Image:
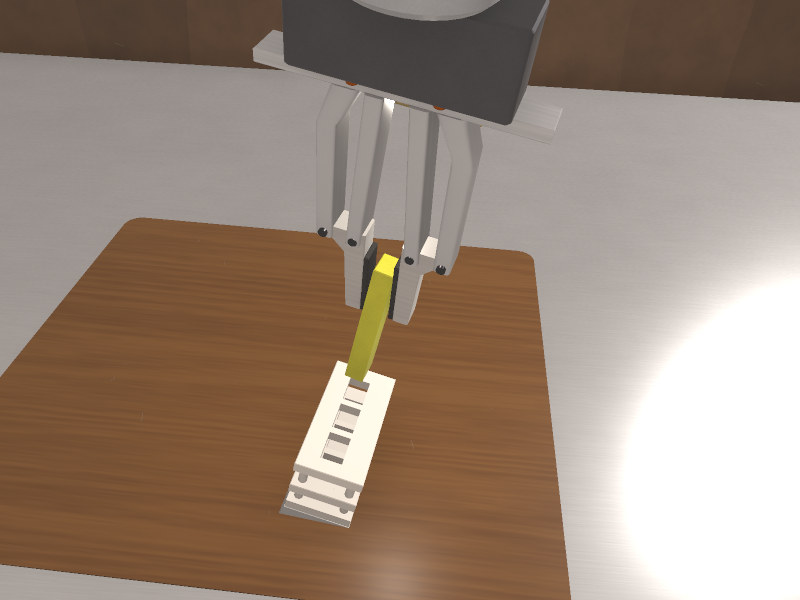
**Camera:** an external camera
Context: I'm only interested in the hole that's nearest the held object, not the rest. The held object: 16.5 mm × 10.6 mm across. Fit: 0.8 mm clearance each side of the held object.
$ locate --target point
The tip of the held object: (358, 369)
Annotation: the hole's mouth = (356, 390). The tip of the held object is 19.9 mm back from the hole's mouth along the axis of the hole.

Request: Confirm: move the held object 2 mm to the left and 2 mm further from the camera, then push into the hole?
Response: Not yet. That move goes the wrong way. Twist the held object 6 deg anticlockwise, as seen from its back end. Move the held object 2 mm to the right and 2 mm further from the camera. Then push it straight in.
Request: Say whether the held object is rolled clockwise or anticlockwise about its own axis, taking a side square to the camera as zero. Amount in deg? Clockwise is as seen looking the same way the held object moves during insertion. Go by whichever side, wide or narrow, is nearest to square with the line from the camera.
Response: clockwise, 9 deg
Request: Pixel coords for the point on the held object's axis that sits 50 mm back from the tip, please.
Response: (377, 304)
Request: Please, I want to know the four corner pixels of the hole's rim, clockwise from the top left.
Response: (350, 377), (370, 383), (362, 405), (342, 398)
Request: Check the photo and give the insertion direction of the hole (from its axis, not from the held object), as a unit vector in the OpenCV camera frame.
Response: [-0.23, 0.73, 0.64]
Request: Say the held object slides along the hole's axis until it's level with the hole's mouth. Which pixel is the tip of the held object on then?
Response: (351, 392)
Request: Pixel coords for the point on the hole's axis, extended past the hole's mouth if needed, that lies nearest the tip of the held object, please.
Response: (363, 368)
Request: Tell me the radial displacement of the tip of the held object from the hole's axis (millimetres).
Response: 3 mm
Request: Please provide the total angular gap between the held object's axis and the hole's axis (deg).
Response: 0 deg
